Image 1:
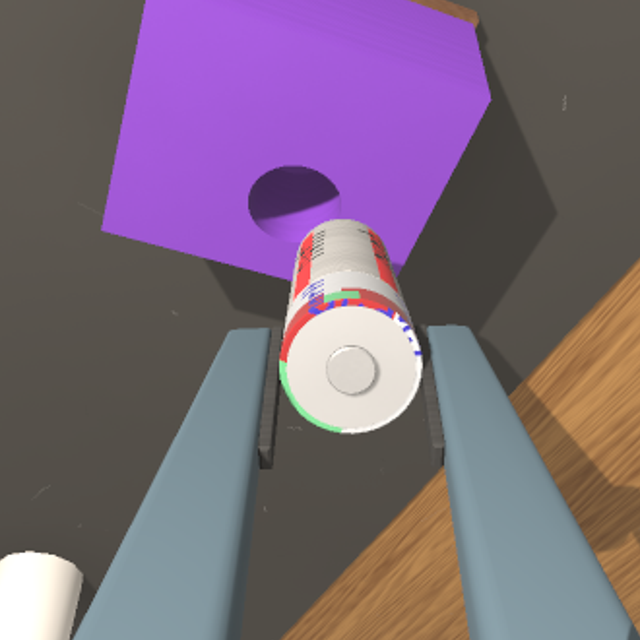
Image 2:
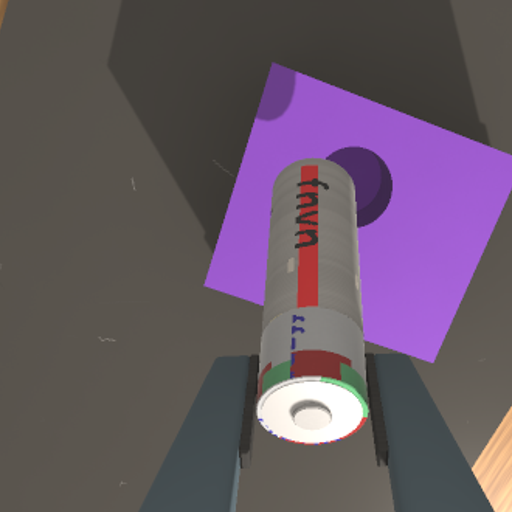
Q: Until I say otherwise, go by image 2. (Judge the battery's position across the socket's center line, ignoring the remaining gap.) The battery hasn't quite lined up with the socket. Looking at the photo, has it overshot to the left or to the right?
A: It has overshot to the left.
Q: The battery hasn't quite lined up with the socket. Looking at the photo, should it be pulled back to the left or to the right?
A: It should be pulled back to the right.
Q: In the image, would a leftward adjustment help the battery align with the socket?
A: No
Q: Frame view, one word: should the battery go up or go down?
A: down
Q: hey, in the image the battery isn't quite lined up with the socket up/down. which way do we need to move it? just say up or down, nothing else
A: down
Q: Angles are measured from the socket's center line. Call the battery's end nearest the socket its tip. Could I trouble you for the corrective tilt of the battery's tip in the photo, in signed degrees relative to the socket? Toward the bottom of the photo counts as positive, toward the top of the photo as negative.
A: +28°
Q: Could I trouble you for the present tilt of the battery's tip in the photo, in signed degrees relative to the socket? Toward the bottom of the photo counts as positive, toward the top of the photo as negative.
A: -28°
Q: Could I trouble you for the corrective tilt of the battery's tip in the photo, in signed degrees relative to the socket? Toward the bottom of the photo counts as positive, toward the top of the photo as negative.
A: +28°
